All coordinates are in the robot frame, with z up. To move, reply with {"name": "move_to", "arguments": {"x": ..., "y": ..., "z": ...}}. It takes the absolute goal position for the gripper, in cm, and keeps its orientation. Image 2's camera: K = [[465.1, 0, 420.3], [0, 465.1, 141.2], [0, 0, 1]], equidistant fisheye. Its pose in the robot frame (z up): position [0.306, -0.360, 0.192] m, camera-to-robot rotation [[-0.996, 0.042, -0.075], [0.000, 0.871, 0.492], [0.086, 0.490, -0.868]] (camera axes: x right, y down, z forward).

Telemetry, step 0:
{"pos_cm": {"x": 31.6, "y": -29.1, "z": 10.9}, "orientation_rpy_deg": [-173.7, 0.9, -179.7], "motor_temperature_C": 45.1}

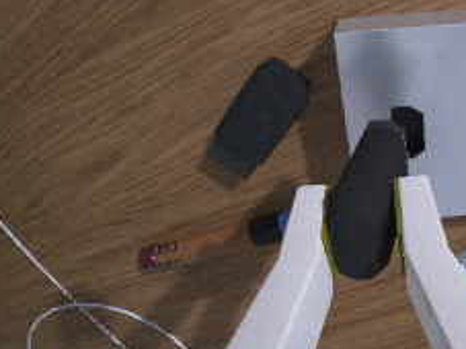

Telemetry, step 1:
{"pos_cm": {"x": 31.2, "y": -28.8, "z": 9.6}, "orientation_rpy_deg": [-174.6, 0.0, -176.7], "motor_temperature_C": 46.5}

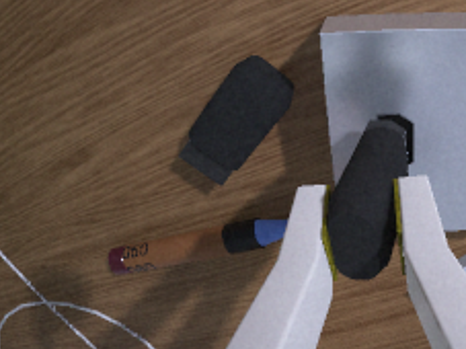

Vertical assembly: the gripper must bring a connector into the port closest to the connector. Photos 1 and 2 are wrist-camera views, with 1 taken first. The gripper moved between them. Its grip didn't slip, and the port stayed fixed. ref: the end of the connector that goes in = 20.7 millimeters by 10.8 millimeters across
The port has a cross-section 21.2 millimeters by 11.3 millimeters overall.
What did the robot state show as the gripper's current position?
{"x": 31.2, "y": -28.8, "z": 9.6}
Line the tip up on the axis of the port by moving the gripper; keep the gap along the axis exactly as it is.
{"name": "move_to", "arguments": {"x": 31.0, "y": -28.6, "z": 9.6}}
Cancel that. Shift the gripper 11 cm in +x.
{"name": "move_to", "arguments": {"x": 42.2, "y": -28.8, "z": 9.6}}
